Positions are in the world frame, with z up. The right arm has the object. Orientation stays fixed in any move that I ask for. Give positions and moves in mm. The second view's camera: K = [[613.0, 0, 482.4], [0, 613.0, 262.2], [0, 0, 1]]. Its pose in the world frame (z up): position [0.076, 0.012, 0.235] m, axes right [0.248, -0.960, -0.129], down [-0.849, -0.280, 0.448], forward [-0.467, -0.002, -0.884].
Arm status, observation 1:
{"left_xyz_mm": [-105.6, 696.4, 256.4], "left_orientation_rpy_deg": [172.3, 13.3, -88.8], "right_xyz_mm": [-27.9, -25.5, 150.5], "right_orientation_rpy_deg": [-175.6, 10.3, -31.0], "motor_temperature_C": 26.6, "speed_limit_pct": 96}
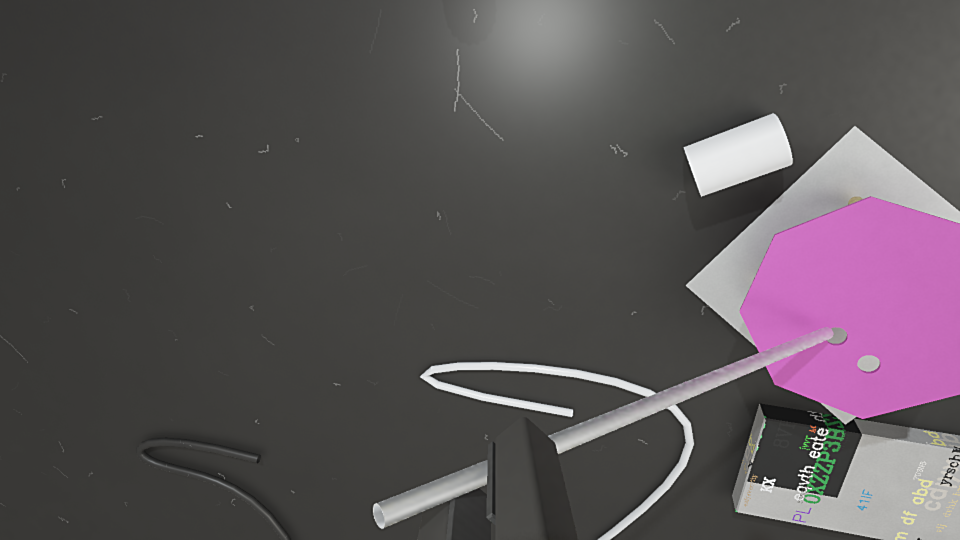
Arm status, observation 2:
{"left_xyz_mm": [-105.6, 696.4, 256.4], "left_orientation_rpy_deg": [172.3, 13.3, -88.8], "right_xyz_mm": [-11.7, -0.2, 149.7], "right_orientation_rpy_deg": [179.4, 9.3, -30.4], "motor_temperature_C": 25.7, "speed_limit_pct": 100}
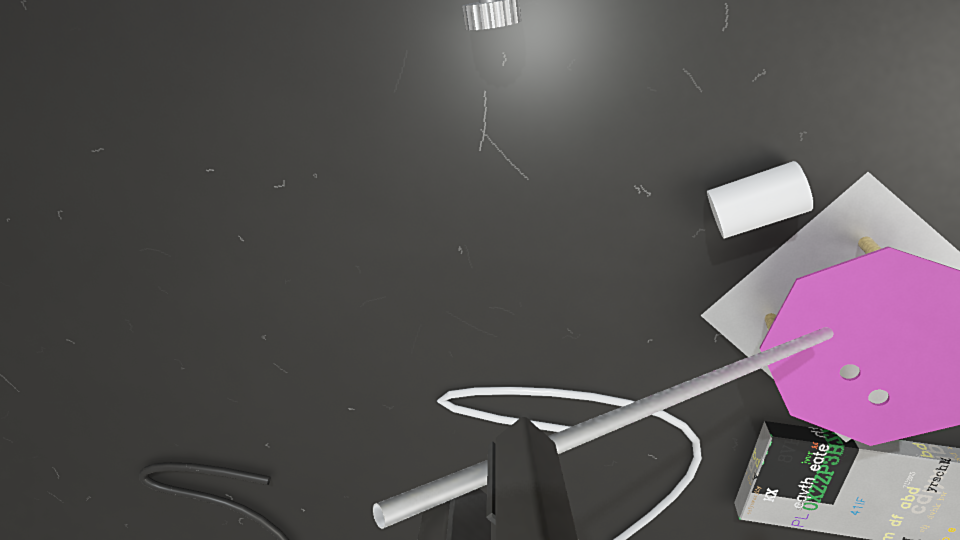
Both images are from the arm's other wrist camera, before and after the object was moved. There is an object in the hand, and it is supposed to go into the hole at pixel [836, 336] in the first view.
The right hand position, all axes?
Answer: [-11.7, -0.2, 149.7]
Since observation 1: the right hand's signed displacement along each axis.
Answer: [16.2, 25.3, -0.8]
